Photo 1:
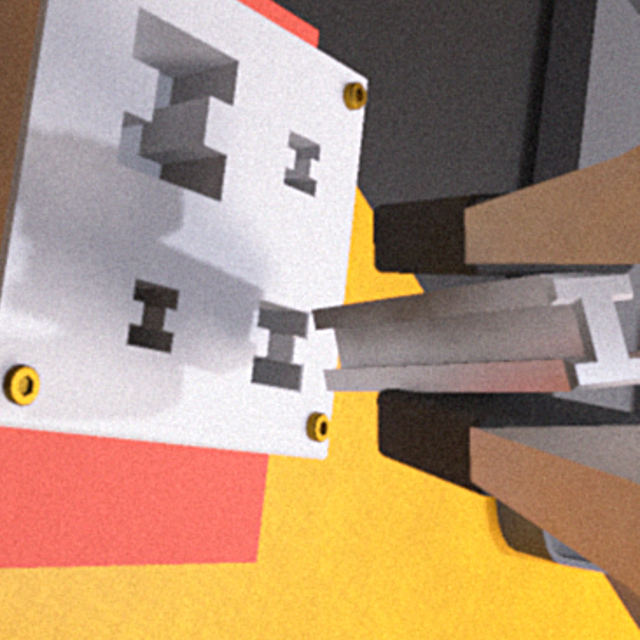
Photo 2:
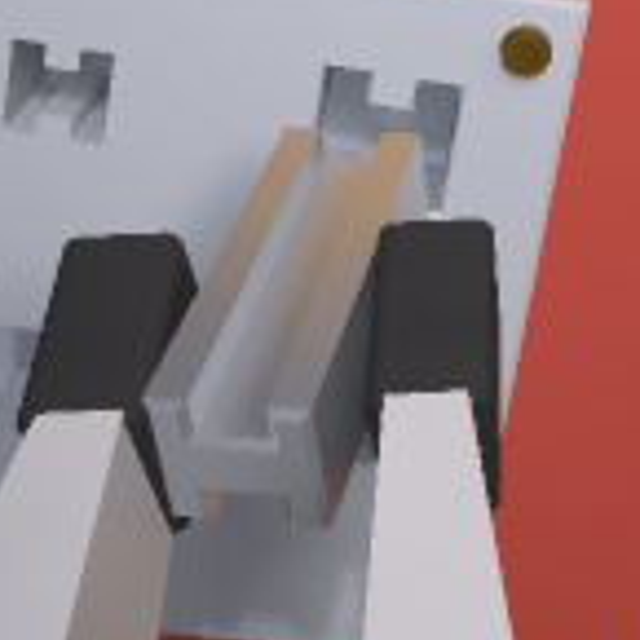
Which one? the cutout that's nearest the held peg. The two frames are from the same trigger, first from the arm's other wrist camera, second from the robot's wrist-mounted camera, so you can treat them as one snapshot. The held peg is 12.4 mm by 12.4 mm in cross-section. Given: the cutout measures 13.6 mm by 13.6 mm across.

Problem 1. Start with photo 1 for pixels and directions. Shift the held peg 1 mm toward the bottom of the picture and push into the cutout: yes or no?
No. Swing the held peg's tail end 9° toward the bottom of the picture and 17° away from the viewer, pivoting on its leading end. Roll it 12° clockwise, as seen from its tail end. Then make that move, and push it straight in.
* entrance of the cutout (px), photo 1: [281, 346]
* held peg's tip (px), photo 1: [348, 347]
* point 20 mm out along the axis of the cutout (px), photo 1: [420, 362]
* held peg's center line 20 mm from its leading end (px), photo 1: [484, 337]
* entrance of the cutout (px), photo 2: [382, 142]
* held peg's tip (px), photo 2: [361, 179]
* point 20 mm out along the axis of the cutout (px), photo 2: [361, 232]
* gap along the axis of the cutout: 10 mm
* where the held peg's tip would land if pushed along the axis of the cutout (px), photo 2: [372, 137]
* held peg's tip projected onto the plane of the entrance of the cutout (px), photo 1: [283, 340]
